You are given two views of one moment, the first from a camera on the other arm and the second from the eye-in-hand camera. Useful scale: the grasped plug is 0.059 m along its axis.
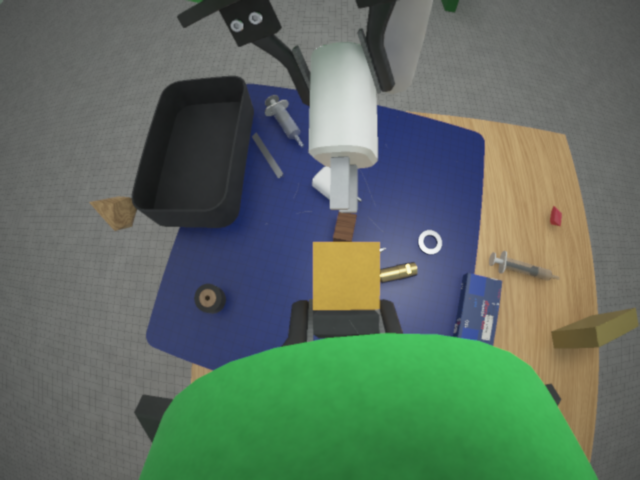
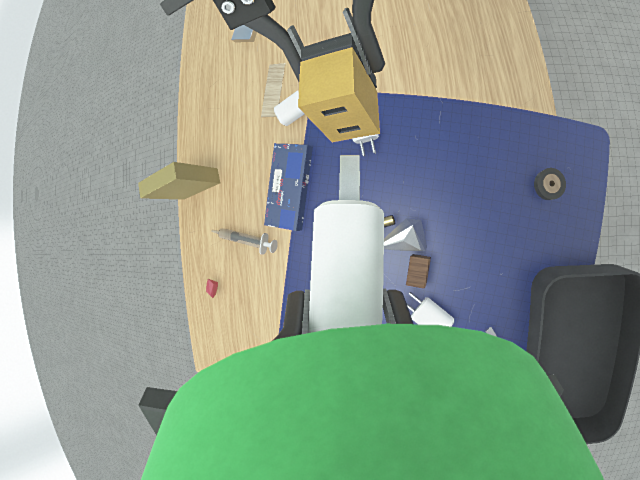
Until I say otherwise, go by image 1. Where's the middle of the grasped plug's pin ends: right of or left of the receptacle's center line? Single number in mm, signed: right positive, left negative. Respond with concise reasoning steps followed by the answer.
Leading end at [344, 211], receptacle at [343, 242]
Gap along the axis ≈ 11.3 mm
Pushed straight in, it lands at [344, 243]
Its miss has a component of 0.9 px right
Scale that way ≈ 3.01 px/mm
Offset = 0.9 / 3.01 = 0.3 mm
Final answer: 0.3
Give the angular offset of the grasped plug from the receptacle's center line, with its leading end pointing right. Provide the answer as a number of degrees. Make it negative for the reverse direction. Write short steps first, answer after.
Leading end at [344, 211]
50 mm back along its center line: [344, 80]
If it were straight, that would be at [342, 82]
The difference has a component of 2.4 px right
At about 2.64 px/mm, that's 2.4 / 2.64 = 0.9 mm
Its rear end leans asin(0.9 / 50) = 1° that way, so its leading end points left
Final answer: -1
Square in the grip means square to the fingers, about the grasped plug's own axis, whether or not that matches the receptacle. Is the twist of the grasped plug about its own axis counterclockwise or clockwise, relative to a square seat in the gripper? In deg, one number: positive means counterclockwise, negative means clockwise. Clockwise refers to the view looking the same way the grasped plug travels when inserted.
7
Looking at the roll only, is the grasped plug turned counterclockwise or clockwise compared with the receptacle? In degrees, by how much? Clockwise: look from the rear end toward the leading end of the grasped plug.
clockwise, 18°
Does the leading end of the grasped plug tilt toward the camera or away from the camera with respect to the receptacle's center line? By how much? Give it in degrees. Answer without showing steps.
away, 2°
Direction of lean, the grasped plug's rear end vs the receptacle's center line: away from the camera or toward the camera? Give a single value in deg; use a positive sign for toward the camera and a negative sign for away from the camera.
2
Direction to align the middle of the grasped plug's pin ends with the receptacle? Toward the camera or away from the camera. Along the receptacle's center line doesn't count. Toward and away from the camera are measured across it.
toward
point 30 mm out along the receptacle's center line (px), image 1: [342, 150]
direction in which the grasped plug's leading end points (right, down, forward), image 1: [-0.02, 1.00, 0.00]
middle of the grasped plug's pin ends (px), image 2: [350, 163]
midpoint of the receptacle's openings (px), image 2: [341, 120]
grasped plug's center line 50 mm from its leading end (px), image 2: [346, 311]
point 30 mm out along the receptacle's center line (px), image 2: [342, 206]
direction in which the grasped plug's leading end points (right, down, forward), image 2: [0.05, -0.98, 0.21]
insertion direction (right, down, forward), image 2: [0.02, -0.98, 0.19]
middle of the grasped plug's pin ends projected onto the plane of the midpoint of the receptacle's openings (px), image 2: [350, 135]
